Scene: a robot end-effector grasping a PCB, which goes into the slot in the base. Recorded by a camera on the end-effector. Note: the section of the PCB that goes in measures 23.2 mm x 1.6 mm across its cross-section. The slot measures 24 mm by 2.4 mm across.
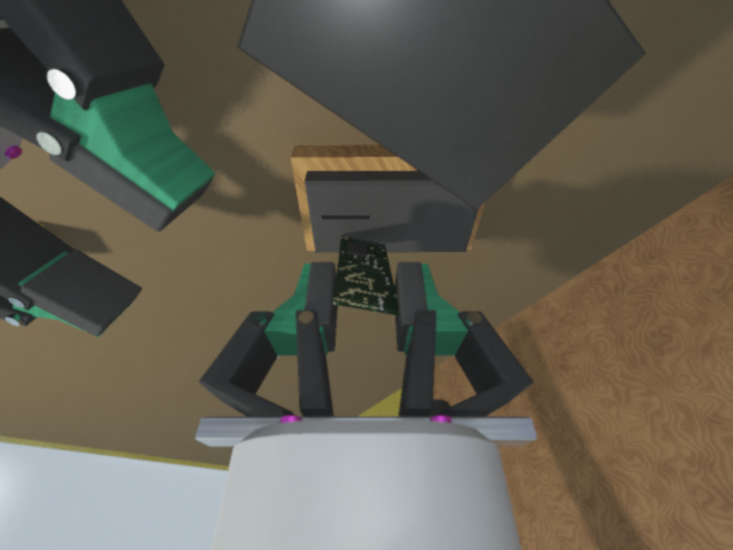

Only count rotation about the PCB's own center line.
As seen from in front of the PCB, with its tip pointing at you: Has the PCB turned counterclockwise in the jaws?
Yes
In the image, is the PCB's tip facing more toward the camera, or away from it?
Away
